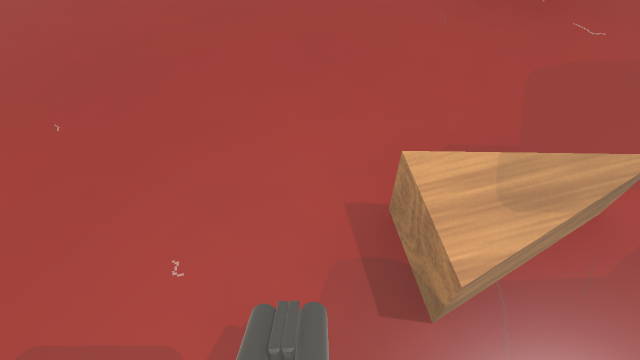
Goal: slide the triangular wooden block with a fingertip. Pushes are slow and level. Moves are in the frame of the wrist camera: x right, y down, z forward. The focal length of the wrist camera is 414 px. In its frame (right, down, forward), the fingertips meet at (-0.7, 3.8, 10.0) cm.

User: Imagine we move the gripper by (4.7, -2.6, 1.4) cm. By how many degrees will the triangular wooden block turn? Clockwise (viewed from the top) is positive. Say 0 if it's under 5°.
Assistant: 0
